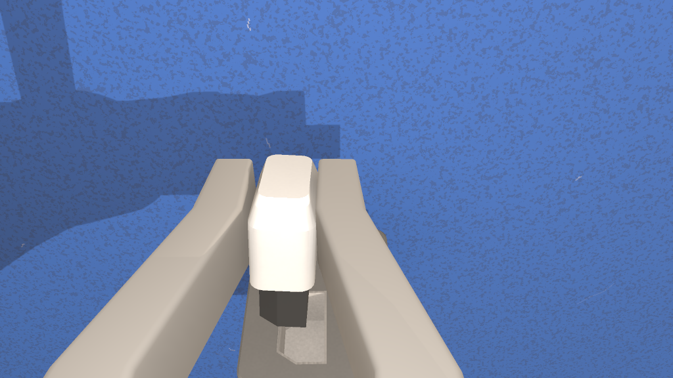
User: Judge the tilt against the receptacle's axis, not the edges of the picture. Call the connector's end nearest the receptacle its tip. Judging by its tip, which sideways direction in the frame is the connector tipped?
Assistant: Left
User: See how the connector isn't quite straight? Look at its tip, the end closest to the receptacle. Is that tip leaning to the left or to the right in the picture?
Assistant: Left
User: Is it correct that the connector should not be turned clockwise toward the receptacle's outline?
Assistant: Yes
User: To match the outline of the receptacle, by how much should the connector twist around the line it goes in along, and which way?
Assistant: Anticlockwise, 2°.
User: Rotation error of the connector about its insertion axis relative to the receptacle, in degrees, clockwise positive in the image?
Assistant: +2
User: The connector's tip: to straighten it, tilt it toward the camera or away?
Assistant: Away, by 10°.
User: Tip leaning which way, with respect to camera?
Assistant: Toward the camera.
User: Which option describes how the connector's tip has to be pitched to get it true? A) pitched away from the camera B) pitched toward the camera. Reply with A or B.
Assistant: A
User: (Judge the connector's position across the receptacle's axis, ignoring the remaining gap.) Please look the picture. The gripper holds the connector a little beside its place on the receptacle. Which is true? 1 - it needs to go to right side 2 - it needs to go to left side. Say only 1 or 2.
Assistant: 1
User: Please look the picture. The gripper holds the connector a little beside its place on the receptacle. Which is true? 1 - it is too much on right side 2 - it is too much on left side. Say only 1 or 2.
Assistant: 2
